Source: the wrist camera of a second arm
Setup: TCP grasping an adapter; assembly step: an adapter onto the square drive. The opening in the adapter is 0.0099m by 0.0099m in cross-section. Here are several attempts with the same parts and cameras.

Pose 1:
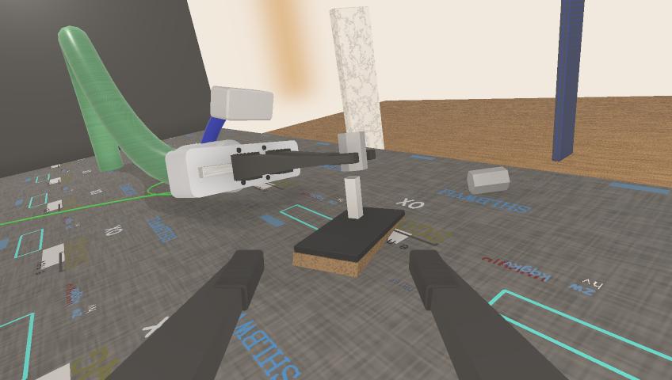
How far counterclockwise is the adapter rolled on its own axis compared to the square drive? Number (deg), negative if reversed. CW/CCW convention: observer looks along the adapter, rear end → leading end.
-24.4
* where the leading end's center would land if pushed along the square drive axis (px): (355, 175)
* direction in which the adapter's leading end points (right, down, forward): [0.10, 0.99, 0.14]
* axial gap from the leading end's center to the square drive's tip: 4.7 mm

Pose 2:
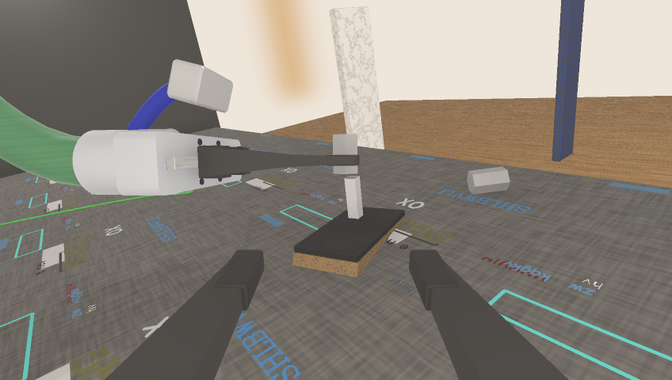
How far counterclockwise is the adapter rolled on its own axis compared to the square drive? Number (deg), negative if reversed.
-1.4
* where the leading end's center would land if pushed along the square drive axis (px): (346, 179)
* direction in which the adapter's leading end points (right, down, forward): [0.01, 0.99, 0.10]
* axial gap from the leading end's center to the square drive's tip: 4.7 mm

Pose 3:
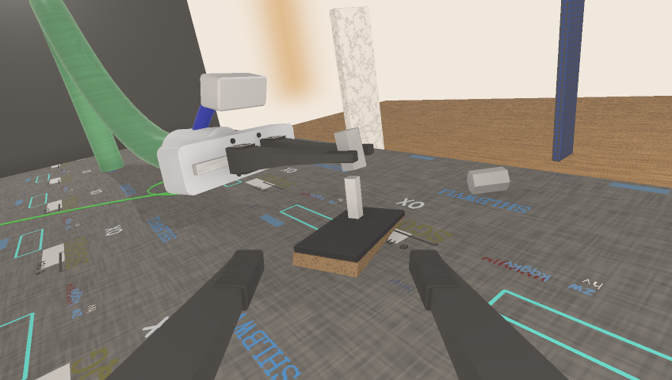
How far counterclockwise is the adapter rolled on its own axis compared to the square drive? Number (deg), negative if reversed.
-4.8
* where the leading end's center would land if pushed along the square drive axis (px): (355, 177)
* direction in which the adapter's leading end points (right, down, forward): [0.23, 0.95, 0.21]
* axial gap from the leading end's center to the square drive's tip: 7.8 mm

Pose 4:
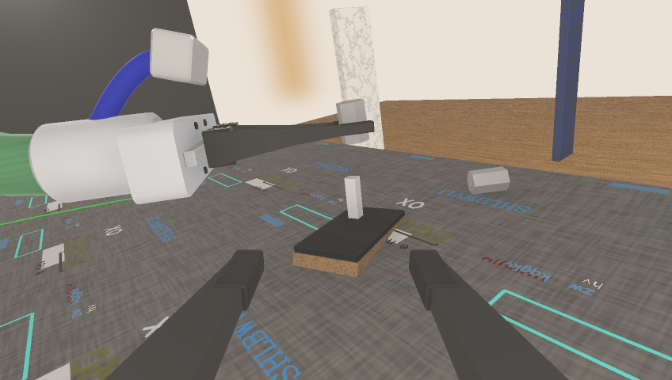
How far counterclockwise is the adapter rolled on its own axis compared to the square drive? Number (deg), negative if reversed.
14.3
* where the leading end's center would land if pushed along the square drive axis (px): (359, 177)
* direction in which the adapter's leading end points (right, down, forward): [0.17, 0.93, 0.34]
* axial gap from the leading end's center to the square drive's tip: 29.1 mm

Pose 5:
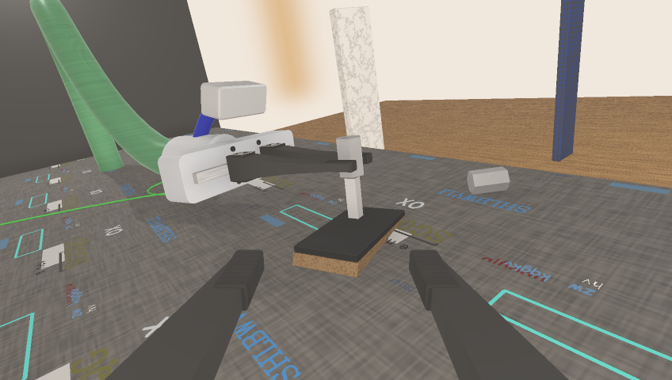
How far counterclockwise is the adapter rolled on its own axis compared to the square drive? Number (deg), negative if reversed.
0.0
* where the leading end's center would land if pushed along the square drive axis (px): (351, 177)
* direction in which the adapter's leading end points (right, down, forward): [0.11, 0.96, 0.27]
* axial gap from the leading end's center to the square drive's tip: 2.0 mm

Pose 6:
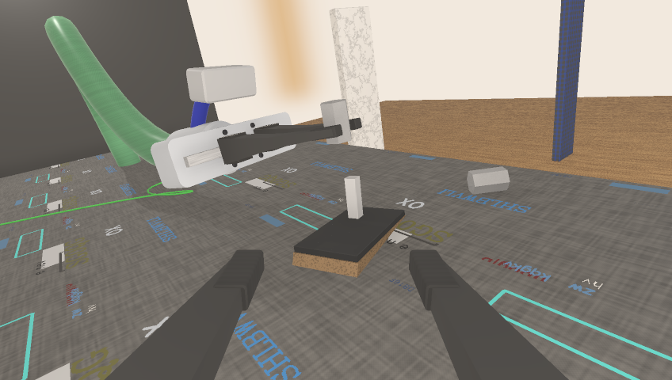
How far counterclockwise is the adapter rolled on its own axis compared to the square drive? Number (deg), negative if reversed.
-3.8
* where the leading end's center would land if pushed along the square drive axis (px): (343, 178)
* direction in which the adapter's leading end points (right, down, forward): [0.16, 0.93, 0.34]
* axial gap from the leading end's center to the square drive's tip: 30.3 mm

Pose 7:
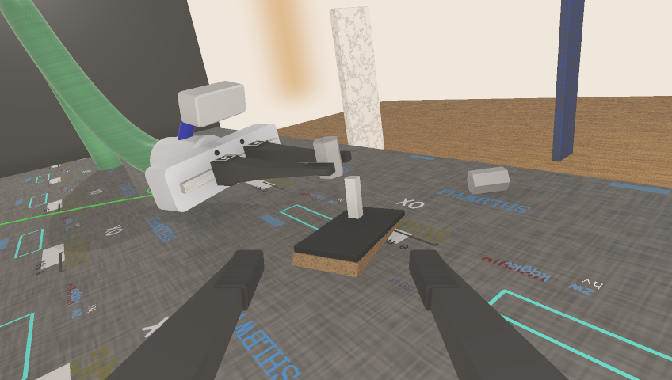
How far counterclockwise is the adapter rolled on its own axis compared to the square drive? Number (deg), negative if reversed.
-3.6
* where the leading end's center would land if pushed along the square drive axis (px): (332, 176)
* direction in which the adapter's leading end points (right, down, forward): [0.17, 0.91, 0.38]
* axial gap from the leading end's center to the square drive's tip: 1.4 mm

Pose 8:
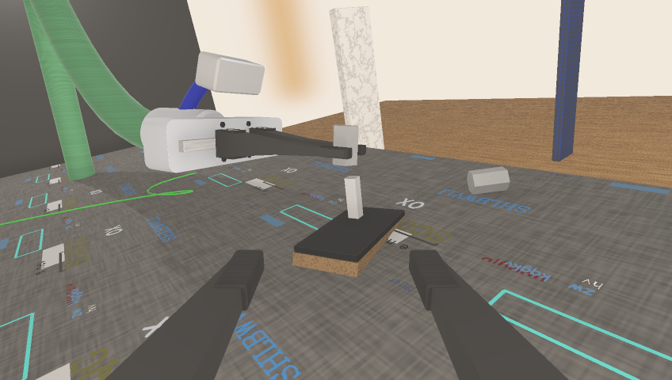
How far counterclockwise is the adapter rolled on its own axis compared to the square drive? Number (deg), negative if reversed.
4.0
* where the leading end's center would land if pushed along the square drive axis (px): (345, 178)
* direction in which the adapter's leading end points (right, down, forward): [-0.03, 0.97, 0.23]
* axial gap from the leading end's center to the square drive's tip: 11.5 mm
